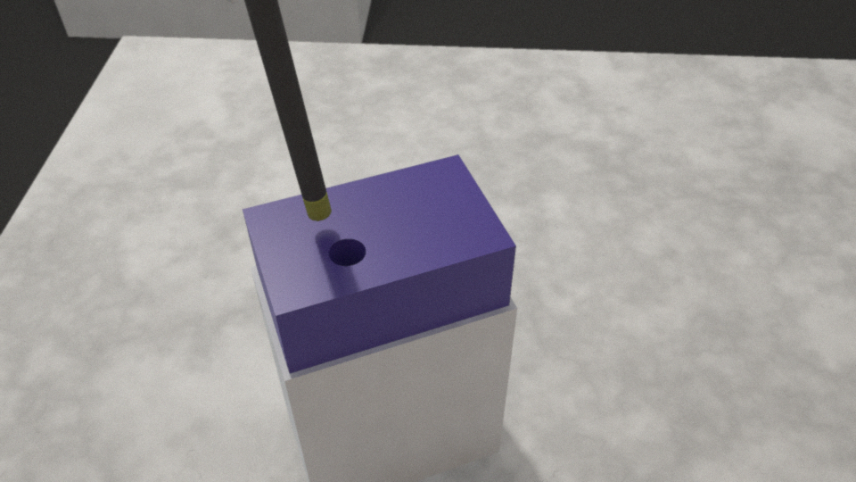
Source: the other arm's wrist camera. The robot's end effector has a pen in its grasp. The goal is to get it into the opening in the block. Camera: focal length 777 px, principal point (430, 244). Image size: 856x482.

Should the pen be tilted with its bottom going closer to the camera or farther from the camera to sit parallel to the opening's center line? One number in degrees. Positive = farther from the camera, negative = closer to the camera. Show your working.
Bottom at (319, 213)
50 mm back along its center line: (291, 111)
If it were straight, that would be at (303, 104)
The difference has a component of 4.5 px closer to the camera
At about 1.84 px/mm, that's 4.5 / 1.84 = 2.4 mm
Its rear end leans asin(2.4 / 50) = 3° that way, so its bottom points farther from the camera
Answer: -3
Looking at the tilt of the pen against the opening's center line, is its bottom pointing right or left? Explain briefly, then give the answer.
Bottom at (319, 213)
50 mm back along its center line: (291, 111)
If it were straight, that would be at (303, 104)
The difference has a component of 12.7 px left
At about 3.09 px/mm, that's 12.7 / 3.09 = 4.1 mm
Its rear end leans asin(4.1 / 50) = 5° that way, so its bottom points right
Answer: right
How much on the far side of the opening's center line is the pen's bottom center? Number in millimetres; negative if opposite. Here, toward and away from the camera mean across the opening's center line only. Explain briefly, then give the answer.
Bottom at (319, 213), opening at (347, 252)
Gap along the axis ≈ 7.6 mm
Pushed straight in, it lands at (322, 227)
Its miss has a component of 27.4 px farther from the camera
Scale that way ≈ 1.91 px/mm
Offset = 27.4 / 1.91 = 14.3 mm
Answer: 14.3
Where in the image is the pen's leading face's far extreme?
(319, 206)
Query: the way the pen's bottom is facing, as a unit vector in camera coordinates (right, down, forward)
[0.07, 0.64, 0.77]
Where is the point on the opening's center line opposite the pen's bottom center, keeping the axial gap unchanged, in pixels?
(345, 238)
